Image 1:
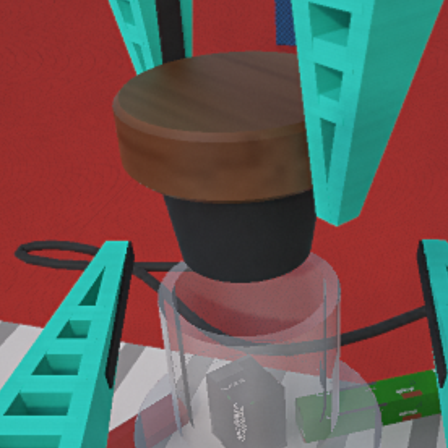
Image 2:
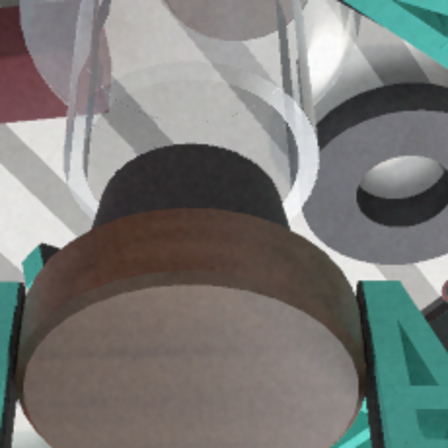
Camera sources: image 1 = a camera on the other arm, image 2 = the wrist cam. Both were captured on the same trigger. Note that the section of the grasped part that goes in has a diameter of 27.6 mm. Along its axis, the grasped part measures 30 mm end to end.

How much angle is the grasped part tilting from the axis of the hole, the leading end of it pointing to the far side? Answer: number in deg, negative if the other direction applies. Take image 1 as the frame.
0
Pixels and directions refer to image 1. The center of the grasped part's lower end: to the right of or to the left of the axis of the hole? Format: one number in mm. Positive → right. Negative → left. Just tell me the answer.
0
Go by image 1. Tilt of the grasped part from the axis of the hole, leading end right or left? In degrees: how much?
0 deg
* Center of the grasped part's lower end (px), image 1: (246, 246)
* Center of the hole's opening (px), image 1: (249, 288)
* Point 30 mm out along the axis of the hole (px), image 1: (239, 137)
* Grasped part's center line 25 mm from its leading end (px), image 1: (237, 113)
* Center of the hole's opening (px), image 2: (190, 166)
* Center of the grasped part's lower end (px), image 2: (191, 213)
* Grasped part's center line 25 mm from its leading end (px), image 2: (190, 367)
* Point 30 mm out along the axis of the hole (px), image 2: (191, 339)
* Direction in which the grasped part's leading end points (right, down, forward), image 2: [0.01, -0.73, 0.68]
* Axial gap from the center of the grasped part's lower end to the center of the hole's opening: 9 mm
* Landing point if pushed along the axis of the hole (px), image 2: (190, 165)
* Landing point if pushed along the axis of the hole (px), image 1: (249, 288)
